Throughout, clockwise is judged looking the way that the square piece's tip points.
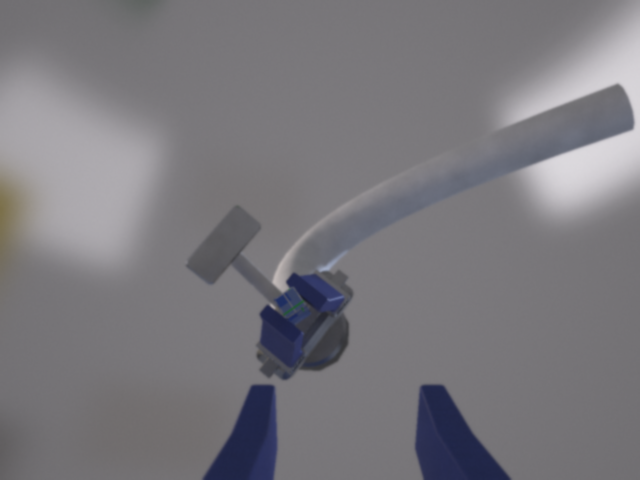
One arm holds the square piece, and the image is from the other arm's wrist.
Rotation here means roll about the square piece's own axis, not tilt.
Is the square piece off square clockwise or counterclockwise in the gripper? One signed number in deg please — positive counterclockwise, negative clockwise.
17
